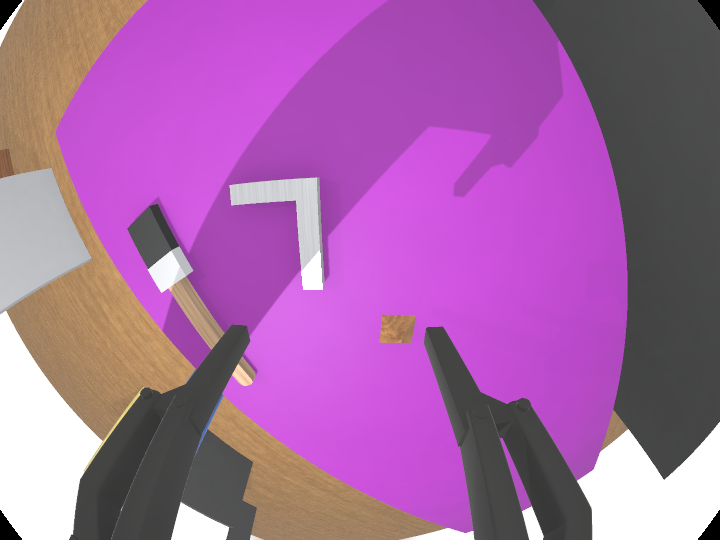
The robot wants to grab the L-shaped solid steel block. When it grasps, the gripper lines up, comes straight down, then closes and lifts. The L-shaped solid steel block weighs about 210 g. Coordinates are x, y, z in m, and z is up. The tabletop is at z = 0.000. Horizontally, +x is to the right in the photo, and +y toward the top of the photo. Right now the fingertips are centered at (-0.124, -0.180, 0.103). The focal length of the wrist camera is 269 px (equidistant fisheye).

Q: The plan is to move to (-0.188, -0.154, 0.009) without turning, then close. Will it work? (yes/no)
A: no

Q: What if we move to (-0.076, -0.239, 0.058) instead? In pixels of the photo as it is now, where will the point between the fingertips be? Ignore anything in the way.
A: (412, 367)

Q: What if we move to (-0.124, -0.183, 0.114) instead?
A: (332, 359)

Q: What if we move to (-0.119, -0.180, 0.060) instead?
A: (348, 292)

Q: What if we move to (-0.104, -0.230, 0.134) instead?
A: (381, 458)
